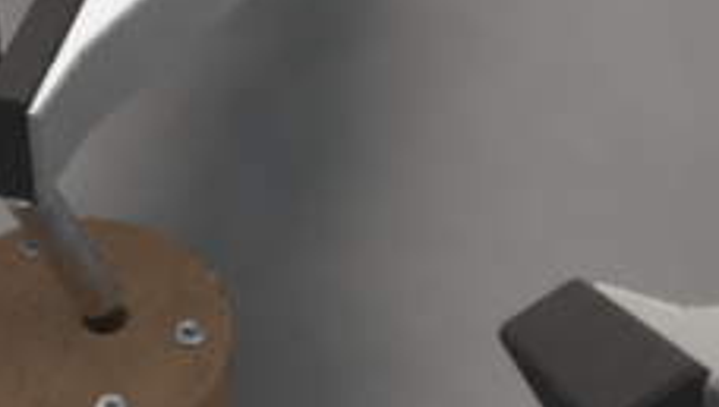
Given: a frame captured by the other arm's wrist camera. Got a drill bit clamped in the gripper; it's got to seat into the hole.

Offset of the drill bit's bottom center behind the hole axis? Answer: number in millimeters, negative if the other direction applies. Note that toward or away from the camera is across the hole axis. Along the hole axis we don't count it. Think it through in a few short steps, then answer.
Bottom at [100, 299], hole at [104, 316]
Gap along the axis ≈ 5.9 mm
Pushed straight in, it lands at [102, 320]
Its miss has a component of 3.7 px toward the viewer
Scale that way ≈ 4.01 px/mm
Offset = 3.7 / 4.01 = 0.9 mm
Final answer: -0.9

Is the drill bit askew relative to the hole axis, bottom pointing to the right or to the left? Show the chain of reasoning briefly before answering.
Bottom at [100, 299]
30 mm back along its center line: [41, 212]
If it were straight, that would be at [92, 180]
The difference has a component of 52.4 px to the left
At about 5.98 px/mm, that's 52.4 / 5.98 = 8.8 mm
Its upper end leans asin(8.8 / 30) = 17° that way, so its bottom points to the right
Final answer: right

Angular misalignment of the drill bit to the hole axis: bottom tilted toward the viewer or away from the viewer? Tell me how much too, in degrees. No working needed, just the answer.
10° away
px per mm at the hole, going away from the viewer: 4.0
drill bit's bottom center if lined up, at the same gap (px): [103, 295]
